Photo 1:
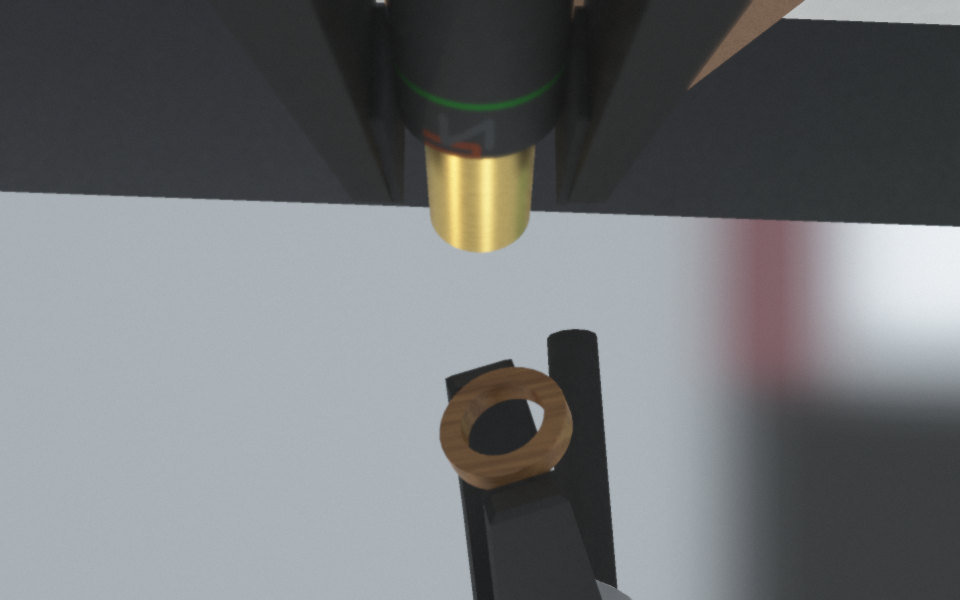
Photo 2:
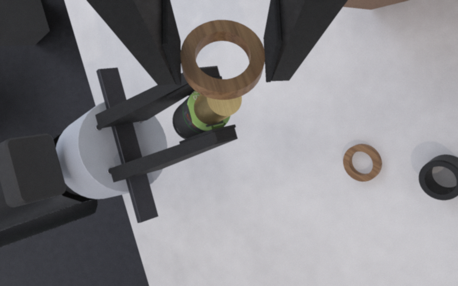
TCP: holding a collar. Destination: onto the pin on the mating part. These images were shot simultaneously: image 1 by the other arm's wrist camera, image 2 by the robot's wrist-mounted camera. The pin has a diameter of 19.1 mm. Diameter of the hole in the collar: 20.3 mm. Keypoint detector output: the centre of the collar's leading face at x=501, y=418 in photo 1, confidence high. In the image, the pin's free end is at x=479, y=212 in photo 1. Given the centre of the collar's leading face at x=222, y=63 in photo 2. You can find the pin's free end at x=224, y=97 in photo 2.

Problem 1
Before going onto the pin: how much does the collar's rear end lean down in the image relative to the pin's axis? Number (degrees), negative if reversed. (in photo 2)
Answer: -14
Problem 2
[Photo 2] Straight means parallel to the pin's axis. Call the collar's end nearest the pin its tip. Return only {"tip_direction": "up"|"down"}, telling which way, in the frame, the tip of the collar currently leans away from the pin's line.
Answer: {"tip_direction": "down"}
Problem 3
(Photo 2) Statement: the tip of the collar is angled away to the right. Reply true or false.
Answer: true
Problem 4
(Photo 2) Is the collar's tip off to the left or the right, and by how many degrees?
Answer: The right, 16°
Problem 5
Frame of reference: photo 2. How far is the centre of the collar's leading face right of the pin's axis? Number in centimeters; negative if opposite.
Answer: -1.78
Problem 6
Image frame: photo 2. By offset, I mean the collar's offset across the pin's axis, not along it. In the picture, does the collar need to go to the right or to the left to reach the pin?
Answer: It needs to go to the right.
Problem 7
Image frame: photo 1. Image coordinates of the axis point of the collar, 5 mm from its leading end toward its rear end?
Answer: x=507, y=430
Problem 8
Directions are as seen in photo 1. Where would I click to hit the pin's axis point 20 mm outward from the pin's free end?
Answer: x=479, y=273
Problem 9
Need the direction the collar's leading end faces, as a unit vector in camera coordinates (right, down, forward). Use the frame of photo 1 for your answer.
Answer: [-0.31, -0.67, -0.67]
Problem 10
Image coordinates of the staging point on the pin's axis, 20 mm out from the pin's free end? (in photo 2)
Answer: x=237, y=88
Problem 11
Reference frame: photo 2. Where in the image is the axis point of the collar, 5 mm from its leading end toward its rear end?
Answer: x=222, y=56
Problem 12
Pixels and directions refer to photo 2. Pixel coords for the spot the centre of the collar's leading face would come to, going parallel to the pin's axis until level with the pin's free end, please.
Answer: x=190, y=95
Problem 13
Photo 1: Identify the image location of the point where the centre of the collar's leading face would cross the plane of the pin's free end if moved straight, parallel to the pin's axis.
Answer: x=507, y=286
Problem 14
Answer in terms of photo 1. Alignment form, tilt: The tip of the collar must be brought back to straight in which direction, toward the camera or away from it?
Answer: The tip must be brought back 11° toward the camera.
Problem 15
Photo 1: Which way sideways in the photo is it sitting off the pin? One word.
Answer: right
